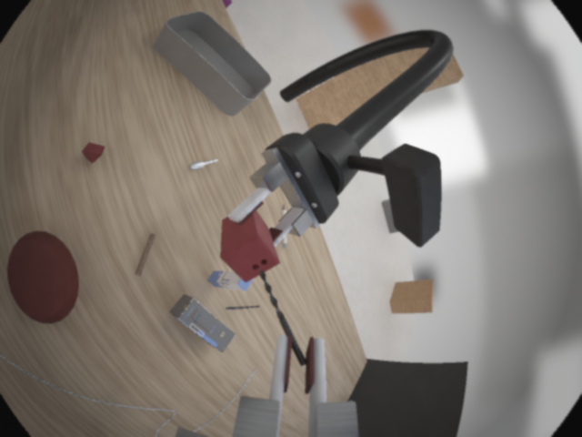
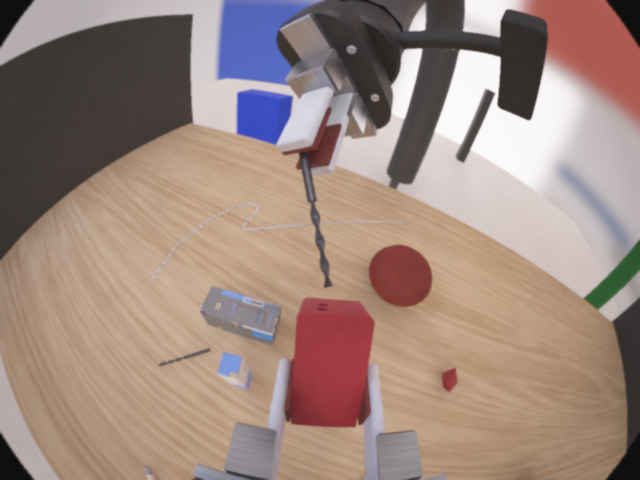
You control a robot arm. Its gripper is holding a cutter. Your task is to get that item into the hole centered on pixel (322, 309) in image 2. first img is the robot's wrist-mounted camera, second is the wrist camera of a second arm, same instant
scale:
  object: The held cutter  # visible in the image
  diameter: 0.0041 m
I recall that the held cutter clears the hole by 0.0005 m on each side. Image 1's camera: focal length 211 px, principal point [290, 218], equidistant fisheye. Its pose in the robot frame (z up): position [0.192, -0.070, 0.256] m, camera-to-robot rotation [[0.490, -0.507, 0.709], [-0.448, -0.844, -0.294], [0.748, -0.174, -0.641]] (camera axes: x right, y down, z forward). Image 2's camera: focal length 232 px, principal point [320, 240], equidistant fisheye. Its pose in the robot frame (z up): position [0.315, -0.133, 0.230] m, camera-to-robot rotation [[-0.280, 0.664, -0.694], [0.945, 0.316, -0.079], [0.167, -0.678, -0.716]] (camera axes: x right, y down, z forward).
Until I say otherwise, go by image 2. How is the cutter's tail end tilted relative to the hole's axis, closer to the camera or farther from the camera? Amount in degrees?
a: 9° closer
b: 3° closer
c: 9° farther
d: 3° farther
b
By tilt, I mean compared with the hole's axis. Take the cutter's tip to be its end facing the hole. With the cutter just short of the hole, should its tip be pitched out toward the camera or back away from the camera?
Out toward the camera
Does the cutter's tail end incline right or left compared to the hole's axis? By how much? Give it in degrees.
15° left
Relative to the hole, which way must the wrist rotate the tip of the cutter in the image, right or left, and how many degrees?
Left, 15 degrees
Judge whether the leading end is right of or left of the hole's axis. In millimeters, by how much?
2 mm right
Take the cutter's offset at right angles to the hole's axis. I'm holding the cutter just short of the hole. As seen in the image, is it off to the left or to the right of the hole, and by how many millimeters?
To the right, 2 mm
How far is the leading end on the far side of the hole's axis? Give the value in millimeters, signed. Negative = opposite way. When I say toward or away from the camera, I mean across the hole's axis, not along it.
3
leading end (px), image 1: [261, 271]
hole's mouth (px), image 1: [264, 262]
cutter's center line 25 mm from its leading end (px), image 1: [274, 302]
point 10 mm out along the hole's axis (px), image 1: [266, 271]
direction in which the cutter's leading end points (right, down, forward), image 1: [-0.40, -0.60, 0.69]
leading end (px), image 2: [328, 286]
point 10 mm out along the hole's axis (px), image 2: [324, 285]
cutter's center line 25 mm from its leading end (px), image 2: [317, 228]
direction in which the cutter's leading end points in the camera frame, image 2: [0.19, 0.98, 0.00]
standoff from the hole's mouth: 9 mm
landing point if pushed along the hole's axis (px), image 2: [326, 307]
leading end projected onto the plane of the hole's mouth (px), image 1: [259, 262]
